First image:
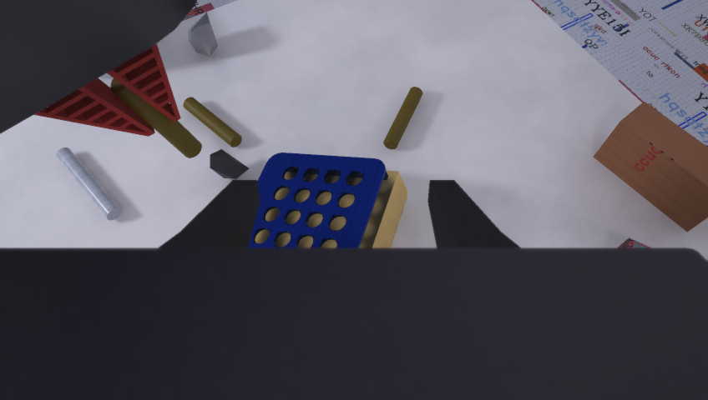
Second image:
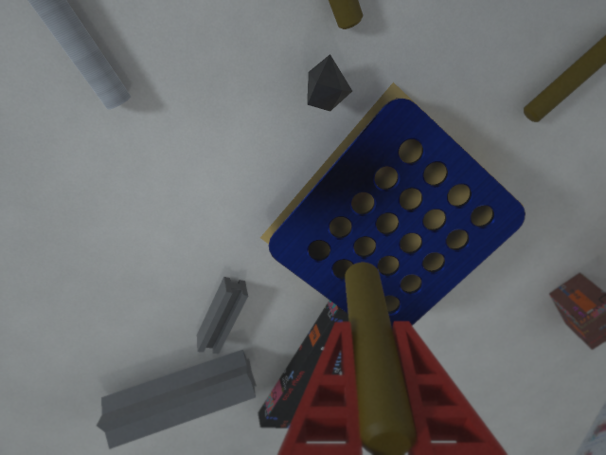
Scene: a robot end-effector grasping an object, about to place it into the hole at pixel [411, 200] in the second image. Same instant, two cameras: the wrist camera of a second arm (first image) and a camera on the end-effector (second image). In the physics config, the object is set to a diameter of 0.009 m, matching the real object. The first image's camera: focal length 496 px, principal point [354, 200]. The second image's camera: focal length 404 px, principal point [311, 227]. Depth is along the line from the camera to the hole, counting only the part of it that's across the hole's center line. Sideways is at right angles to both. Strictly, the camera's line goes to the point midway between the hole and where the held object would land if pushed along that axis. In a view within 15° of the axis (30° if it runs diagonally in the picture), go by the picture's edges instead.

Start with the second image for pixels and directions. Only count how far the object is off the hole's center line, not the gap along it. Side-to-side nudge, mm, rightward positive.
24.0 mm
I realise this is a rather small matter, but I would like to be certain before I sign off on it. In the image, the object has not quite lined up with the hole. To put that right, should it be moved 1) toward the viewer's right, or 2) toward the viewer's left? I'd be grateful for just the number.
1
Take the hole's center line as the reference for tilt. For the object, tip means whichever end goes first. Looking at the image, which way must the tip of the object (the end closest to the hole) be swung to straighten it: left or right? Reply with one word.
left
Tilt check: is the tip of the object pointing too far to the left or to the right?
right
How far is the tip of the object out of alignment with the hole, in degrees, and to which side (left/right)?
3.5 degrees, right
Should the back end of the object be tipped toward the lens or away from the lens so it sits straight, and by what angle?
Toward the lens, 5.5°
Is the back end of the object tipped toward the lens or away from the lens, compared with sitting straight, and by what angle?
Away from the lens, 5.5°
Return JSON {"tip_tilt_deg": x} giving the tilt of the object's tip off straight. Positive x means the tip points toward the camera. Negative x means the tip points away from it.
{"tip_tilt_deg": 5.5}
